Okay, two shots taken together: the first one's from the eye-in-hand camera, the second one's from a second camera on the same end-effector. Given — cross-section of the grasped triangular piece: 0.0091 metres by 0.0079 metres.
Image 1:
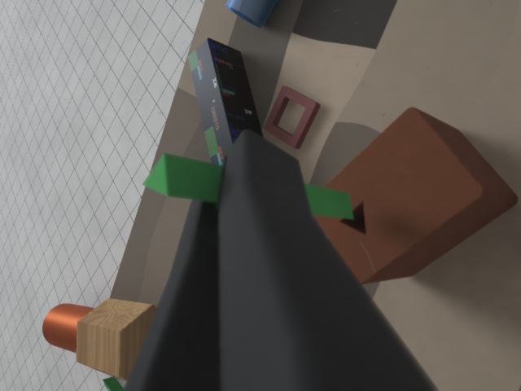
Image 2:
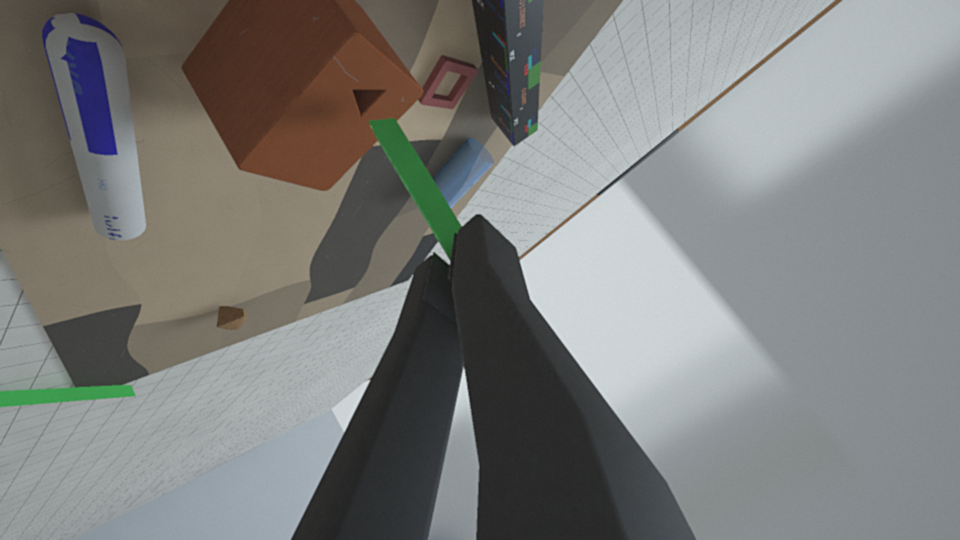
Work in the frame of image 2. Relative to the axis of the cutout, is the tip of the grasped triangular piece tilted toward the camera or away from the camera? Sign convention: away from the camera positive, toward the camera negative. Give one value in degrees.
-1
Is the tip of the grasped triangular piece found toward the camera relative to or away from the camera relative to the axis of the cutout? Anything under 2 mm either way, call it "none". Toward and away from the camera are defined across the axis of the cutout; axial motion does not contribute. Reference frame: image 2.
Away
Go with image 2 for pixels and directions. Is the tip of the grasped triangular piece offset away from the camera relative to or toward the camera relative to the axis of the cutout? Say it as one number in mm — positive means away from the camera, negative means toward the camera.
4
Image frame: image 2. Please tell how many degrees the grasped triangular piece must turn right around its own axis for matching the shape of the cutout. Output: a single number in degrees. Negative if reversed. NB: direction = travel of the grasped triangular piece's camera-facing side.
6
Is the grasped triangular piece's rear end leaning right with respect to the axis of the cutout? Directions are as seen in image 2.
No
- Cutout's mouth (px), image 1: [355, 219]
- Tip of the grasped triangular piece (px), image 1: [344, 207]
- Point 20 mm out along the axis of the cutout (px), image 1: [323, 218]
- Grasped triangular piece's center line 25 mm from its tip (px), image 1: [302, 201]
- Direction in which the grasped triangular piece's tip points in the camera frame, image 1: [0.63, 0.10, 0.77]
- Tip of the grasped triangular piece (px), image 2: [379, 125]
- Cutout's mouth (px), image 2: [366, 99]
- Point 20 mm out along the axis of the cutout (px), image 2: [400, 148]
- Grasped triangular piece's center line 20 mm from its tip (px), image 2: [410, 176]
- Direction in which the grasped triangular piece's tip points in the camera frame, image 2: [-0.51, -0.84, 0.19]
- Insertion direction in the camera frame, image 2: [-0.56, -0.80, 0.21]
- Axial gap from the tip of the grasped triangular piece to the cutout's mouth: 7 mm
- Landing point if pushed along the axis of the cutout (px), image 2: [367, 108]
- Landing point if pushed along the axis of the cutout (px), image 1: [355, 208]
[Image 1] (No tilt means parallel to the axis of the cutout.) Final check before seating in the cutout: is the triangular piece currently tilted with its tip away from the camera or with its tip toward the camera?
It is tilted with its tip 2° away from the camera.
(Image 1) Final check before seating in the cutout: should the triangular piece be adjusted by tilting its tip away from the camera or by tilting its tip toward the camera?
It should be adjusted by tilting its tip 2° toward the camera.
